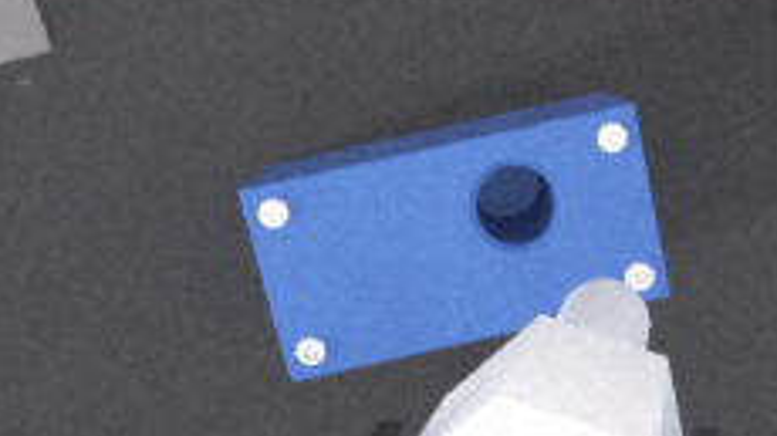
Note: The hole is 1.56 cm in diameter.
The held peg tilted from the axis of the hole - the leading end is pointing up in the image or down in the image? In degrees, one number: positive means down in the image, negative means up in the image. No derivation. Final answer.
-1
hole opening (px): (516, 206)
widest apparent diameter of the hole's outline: 81 px
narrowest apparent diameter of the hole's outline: 80 px

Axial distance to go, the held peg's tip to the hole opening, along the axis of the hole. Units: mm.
Unclear when looking along the axis: probably 16 to 42 mm. A side view would settle it.

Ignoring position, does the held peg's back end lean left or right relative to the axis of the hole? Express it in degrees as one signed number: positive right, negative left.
-11

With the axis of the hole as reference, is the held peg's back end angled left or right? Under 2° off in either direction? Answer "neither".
left
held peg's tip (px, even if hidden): (604, 321)
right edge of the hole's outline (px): (556, 205)

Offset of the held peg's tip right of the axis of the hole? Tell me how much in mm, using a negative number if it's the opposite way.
12.4

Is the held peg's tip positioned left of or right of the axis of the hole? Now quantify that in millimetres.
right, 12.4 mm
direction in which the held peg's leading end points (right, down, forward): [0.11, -0.26, 0.96]
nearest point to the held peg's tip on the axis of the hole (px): (531, 236)
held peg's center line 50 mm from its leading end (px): (578, 406)

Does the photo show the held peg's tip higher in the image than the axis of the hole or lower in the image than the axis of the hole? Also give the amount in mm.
lower, 14.5 mm
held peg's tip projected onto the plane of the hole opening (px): (579, 279)
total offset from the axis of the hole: 19.1 mm
